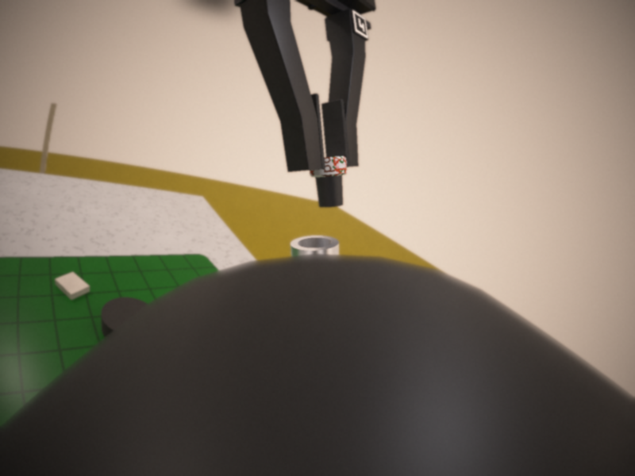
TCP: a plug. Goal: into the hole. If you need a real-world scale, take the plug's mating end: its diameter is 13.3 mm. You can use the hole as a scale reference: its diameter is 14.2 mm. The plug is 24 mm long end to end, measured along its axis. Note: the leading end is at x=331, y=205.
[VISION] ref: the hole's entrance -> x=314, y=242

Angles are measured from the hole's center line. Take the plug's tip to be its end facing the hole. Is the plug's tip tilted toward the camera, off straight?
Yes.
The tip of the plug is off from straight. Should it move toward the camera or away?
away
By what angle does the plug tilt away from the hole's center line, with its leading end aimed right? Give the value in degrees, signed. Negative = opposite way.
+3
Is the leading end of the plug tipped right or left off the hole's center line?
right
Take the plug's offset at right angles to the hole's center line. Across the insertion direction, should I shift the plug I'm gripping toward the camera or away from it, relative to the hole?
I should shift it toward the camera.
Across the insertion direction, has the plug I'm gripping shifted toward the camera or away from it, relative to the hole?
It has shifted away from the camera.
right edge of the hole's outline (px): x=331, y=242
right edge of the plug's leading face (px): x=343, y=204
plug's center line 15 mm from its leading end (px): x=328, y=176
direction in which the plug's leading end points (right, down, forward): [0.09, 0.97, 0.22]
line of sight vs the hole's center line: 72°
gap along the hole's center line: 9 mm
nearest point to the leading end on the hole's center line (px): x=313, y=220
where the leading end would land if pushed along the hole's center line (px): x=331, y=223
